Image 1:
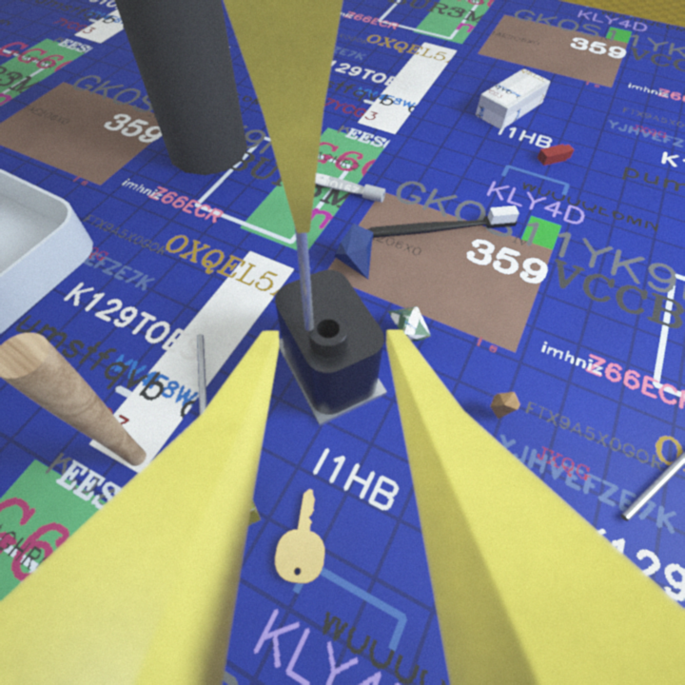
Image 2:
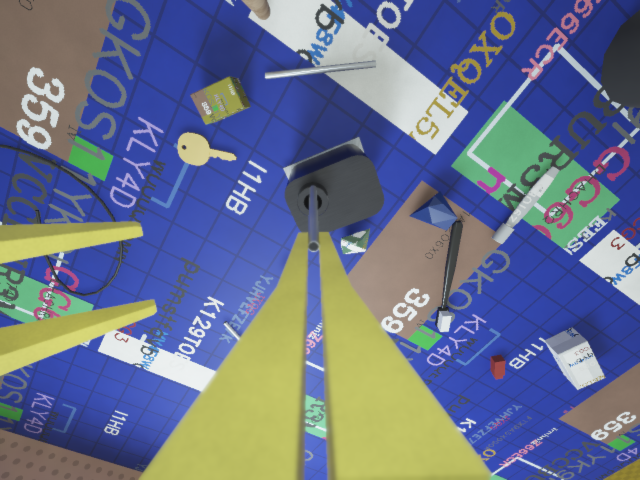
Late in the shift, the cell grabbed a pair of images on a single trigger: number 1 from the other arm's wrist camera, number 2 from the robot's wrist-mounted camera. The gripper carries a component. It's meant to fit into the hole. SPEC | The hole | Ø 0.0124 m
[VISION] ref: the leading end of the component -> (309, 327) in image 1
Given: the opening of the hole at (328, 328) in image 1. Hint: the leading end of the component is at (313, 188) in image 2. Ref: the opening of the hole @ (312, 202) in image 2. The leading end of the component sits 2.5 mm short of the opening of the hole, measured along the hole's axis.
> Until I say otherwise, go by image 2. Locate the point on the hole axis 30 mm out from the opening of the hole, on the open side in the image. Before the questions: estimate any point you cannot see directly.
(312, 218)

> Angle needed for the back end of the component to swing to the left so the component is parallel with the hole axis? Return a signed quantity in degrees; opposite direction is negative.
0

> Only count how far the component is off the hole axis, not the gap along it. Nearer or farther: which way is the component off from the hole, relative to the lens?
Nearer

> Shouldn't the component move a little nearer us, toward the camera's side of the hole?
No

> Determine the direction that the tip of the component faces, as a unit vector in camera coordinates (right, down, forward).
[-0.02, -0.43, 0.90]

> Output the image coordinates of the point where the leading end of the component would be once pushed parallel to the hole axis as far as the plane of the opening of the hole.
(313, 187)

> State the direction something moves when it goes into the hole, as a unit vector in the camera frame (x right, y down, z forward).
[-0.02, -0.42, 0.91]

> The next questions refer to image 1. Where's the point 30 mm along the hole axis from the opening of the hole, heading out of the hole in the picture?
(327, 293)

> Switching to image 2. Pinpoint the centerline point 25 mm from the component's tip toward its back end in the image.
(313, 200)

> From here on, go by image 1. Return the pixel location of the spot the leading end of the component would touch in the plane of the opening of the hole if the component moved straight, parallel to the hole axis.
(309, 329)
